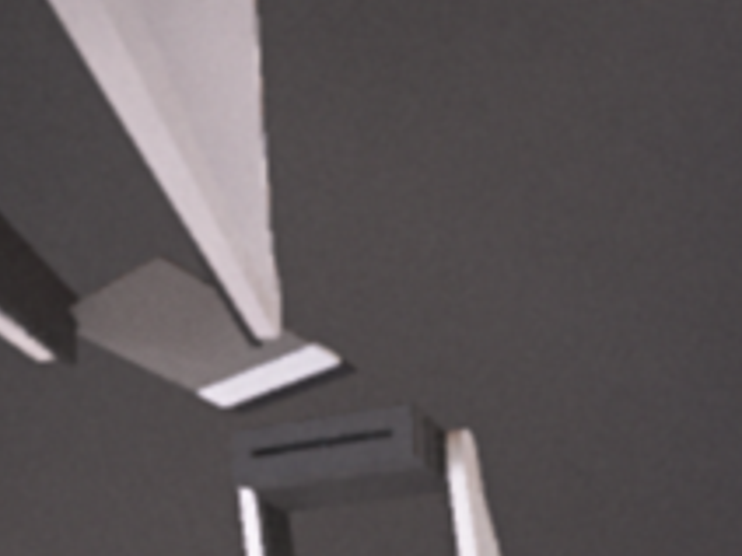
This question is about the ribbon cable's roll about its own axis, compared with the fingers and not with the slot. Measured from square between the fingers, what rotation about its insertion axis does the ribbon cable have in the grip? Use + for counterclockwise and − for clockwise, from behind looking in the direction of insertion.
-4°
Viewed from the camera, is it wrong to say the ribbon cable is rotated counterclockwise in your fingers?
Yes
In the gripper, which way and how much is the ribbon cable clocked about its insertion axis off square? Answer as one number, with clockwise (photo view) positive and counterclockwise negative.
4°
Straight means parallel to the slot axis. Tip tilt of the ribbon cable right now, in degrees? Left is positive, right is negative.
-18°
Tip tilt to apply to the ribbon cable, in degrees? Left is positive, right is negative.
+18°
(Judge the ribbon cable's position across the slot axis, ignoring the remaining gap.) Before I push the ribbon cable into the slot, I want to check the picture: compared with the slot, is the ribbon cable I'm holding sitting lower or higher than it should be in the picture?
higher
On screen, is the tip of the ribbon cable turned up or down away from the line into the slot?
down
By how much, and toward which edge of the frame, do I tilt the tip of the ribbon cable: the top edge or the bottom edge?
5° toward the top edge
